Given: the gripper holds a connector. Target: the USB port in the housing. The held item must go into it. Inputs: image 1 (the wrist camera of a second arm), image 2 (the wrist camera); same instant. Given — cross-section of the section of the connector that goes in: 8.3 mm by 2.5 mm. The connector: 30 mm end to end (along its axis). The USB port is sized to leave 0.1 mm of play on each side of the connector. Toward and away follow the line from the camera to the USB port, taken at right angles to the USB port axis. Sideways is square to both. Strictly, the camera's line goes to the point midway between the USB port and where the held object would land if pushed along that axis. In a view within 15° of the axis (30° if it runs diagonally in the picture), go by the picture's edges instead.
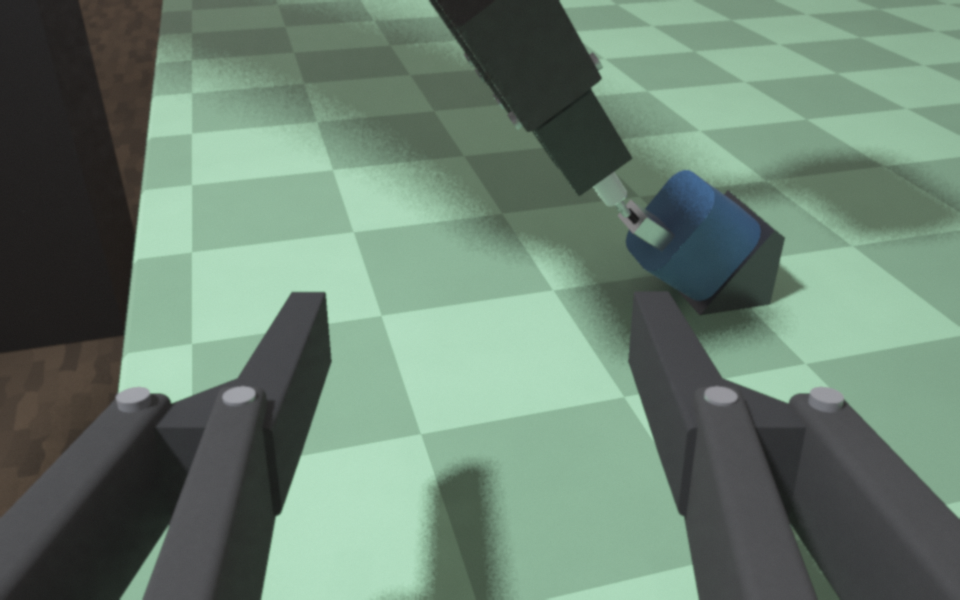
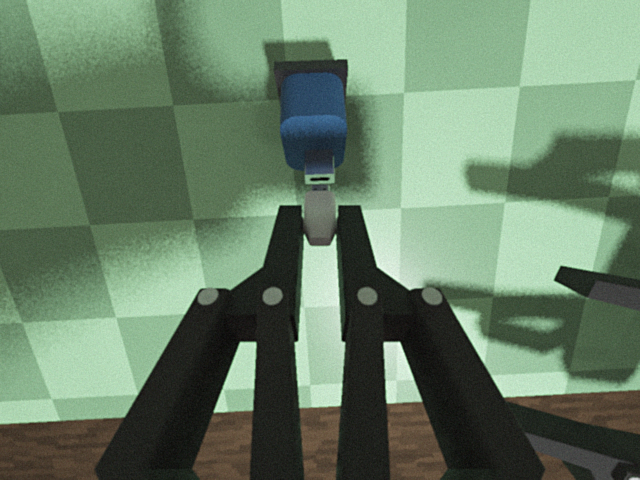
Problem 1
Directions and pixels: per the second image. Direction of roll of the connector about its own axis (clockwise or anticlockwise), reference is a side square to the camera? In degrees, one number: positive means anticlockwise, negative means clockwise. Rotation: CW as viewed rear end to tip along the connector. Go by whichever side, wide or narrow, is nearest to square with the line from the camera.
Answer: 0
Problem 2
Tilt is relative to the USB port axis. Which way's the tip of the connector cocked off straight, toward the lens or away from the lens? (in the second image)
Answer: Away
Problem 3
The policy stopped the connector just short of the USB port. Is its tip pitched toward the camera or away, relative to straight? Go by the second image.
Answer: Its tip is pitched away from the camera.
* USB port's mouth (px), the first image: (632, 216)
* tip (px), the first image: (623, 210)
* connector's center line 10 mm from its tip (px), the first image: (608, 187)
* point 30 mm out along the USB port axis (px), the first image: (561, 169)
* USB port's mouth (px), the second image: (319, 179)
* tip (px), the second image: (320, 186)
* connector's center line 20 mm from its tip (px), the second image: (320, 220)
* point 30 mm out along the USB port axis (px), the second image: (322, 246)
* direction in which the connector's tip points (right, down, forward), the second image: [0.00, -0.75, 0.66]
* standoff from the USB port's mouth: 3.7 mm
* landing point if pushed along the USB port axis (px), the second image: (319, 179)
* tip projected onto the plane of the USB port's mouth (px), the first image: (631, 216)
